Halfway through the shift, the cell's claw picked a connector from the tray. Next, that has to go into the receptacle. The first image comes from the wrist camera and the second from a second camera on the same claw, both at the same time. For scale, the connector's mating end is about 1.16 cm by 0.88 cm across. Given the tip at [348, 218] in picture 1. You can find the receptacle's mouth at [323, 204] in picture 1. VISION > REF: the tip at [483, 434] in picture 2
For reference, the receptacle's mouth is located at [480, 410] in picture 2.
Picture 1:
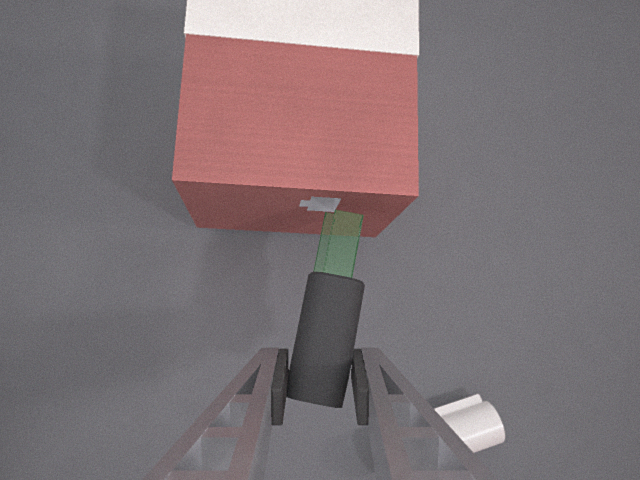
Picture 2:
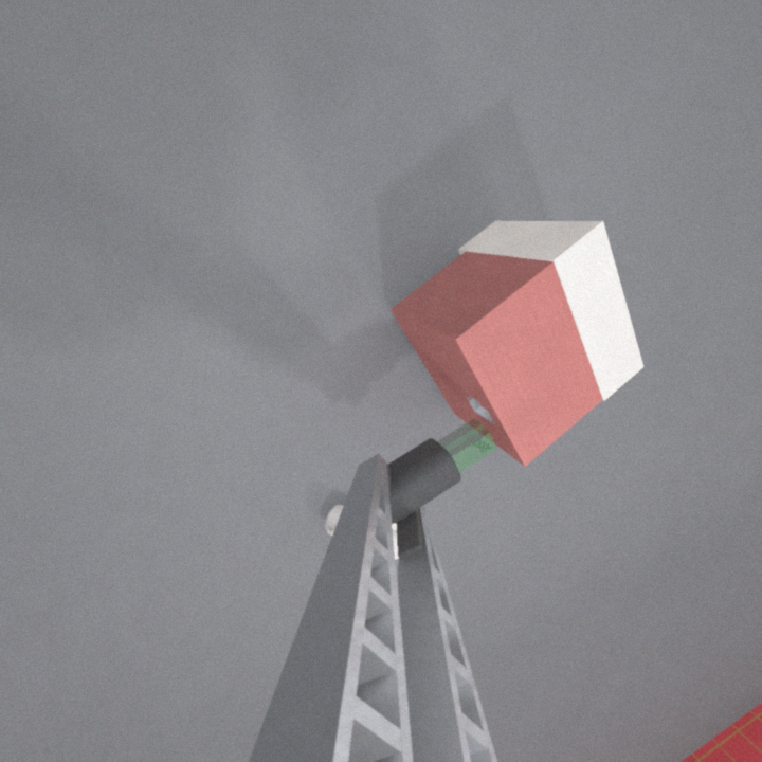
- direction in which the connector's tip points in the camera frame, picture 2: [0.85, -0.49, 0.18]
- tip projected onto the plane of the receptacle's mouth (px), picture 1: [348, 202]

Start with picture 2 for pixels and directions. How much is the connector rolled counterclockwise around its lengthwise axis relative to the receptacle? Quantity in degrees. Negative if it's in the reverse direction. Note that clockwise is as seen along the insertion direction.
7

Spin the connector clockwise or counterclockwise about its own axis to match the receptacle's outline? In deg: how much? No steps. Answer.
clockwise, 7°
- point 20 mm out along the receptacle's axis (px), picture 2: [433, 449]
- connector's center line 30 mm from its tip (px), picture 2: [406, 483]
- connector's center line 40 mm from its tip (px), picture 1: [315, 391]
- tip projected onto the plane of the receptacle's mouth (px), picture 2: [493, 426]

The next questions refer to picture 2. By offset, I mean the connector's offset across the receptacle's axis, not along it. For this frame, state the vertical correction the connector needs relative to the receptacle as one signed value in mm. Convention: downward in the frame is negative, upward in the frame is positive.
+6.4 mm

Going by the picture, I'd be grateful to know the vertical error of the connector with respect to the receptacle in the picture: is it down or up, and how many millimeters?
Down, 6.4 mm

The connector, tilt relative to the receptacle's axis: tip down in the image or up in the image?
down

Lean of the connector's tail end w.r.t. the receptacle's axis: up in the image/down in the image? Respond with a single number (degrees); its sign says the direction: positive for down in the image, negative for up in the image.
-7
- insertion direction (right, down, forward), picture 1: [0.03, -0.98, 0.21]
